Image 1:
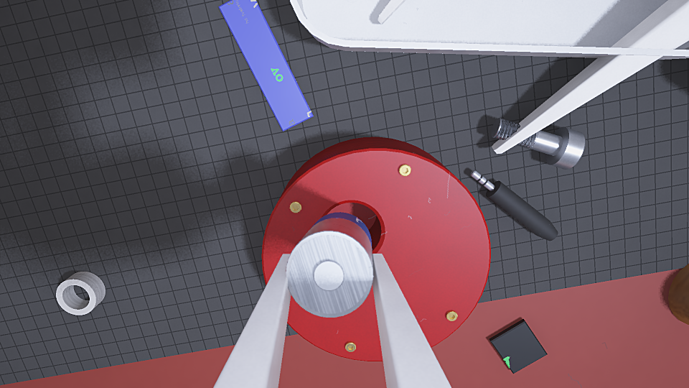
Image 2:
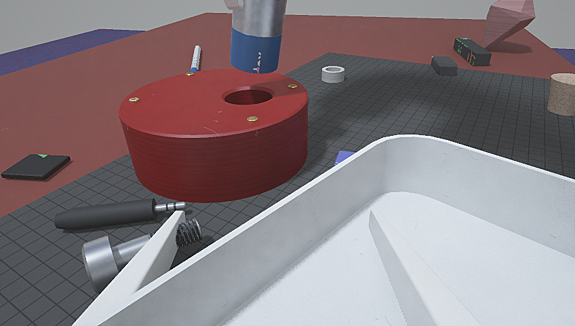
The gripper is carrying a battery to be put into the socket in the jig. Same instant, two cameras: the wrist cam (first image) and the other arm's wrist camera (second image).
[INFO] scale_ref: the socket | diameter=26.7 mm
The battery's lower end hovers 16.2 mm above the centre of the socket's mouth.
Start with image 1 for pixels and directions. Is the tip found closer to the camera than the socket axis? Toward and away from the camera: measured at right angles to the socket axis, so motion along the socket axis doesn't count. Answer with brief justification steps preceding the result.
Image 1: tip at (339, 243), socket at (351, 232)
Image 2: tip at (253, 64), socket at (248, 94)
Let g be the gap along the axis, d the offset away from image 1's camera, and s the offset to the right in image 1
s ≈ -5.0 mm
In image 1 it looks 4.3 mm out along the axis: 0.34 g + 0.94 d + 0.03 s = 4.3
In image 2 it looks 16.1 mm out along the axis: 0.94 g + 0.26 d - 0.22 s = 16.1
Solving: g = 16.3 mm, d = -1.2 mm
Answer: Yes

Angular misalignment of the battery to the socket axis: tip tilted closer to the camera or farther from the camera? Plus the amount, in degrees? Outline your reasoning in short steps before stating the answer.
If it were straight, the battery would be seen about 21° from end-on
It's seen about 11° from end-on
Its tail end leans 21 - 11 = 10° closer to the camera, so its tip points farther from the camera
Answer: 10° farther

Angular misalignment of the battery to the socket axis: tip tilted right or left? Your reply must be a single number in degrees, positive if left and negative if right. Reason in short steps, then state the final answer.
Tip at (339, 243)
50 mm back along its center line: (329, 274)
If it were straight, that would be at (337, 305)
The difference has a component of 8.2 px left
At about 3.38 px/mm, that's 8.2 / 3.38 = 2.4 mm
Its tail end leans asin(2.4 / 50) = 3° that way, so its tip points right
Answer: -3

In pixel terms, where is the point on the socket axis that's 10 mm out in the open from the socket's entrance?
(351, 240)

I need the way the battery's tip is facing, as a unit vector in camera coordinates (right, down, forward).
[0.05, -0.07, 1.00]

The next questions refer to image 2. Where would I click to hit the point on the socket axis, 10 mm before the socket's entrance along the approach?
(246, 77)

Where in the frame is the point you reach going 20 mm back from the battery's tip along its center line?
(257, 26)

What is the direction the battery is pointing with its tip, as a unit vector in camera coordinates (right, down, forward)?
[-0.15, 0.80, 0.59]

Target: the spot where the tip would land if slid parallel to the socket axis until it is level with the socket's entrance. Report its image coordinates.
(255, 92)

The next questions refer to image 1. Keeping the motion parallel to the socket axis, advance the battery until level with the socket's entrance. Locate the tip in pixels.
(340, 230)

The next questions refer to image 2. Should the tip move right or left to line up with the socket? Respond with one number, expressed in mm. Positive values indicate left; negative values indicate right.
4.4

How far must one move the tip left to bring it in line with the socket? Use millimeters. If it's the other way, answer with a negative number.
4.4

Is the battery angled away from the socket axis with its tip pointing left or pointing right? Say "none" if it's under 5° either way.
Left

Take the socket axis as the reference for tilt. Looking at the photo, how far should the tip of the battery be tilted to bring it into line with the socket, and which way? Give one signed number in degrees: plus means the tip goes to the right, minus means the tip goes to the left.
9°
